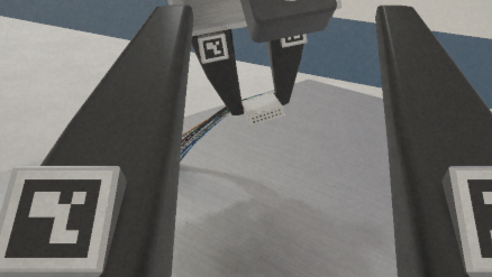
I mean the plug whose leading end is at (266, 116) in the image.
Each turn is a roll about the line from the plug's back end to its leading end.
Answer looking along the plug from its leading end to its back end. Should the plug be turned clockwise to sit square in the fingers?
yes
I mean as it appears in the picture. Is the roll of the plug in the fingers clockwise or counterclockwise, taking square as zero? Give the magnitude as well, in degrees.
counterclockwise, 6°
